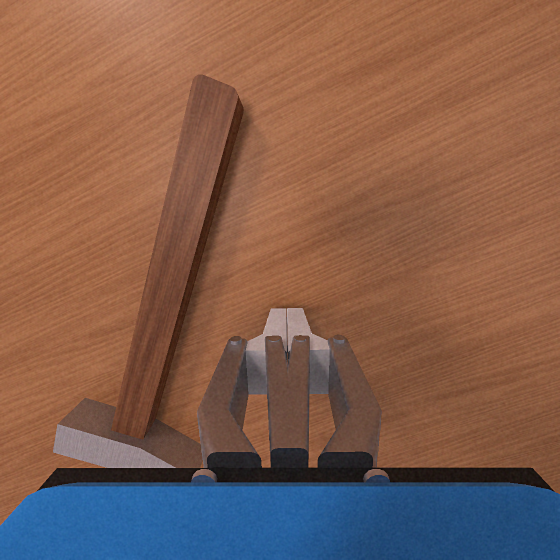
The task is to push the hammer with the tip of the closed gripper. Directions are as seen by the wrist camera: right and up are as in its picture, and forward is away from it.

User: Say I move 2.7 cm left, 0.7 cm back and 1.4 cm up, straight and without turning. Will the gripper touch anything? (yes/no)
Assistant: no
